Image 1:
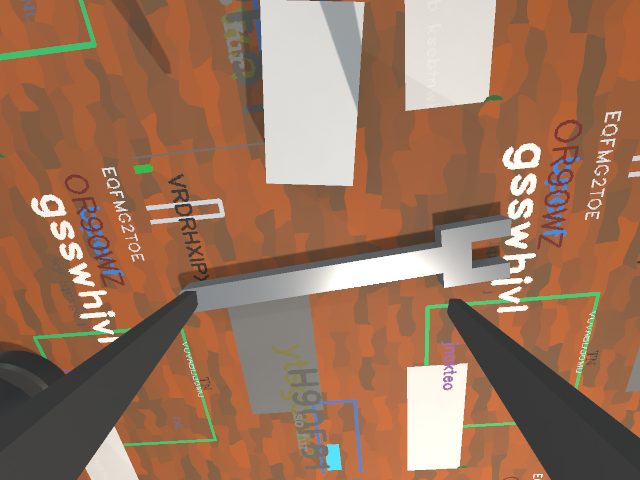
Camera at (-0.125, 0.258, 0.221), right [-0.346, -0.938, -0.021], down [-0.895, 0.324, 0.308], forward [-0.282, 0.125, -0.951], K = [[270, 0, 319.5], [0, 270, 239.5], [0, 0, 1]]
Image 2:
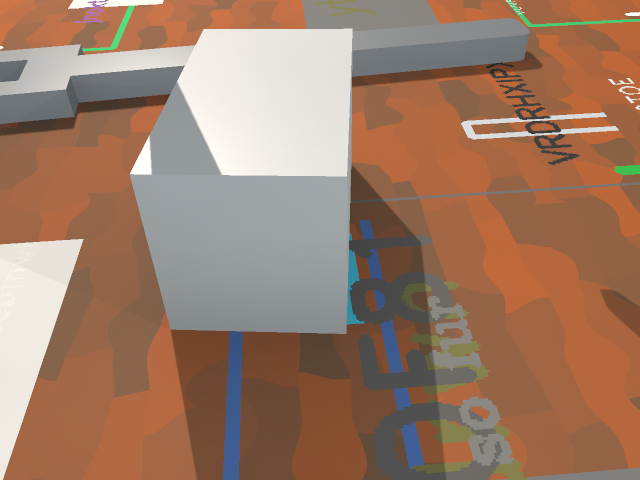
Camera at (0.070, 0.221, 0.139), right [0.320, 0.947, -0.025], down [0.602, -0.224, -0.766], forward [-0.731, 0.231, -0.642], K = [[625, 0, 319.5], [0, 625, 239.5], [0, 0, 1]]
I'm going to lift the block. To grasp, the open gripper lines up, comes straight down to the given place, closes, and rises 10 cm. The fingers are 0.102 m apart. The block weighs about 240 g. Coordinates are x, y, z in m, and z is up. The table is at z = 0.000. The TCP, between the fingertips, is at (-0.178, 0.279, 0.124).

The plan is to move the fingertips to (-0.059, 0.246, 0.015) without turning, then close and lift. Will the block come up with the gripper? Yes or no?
Yes

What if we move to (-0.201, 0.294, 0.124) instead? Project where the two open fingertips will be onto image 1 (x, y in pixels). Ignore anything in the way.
(191, 351) and (424, 359)

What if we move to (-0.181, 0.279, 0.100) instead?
(222, 277) and (428, 283)

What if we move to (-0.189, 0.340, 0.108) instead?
(115, 335) and (317, 341)

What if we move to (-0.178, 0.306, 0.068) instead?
(200, 263) and (365, 268)

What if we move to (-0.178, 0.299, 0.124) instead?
(155, 312) and (399, 319)

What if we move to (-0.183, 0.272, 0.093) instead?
(240, 270) and (438, 275)

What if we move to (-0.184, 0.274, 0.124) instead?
(214, 306) and (463, 313)

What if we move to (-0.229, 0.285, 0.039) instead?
(272, 298) and (406, 302)
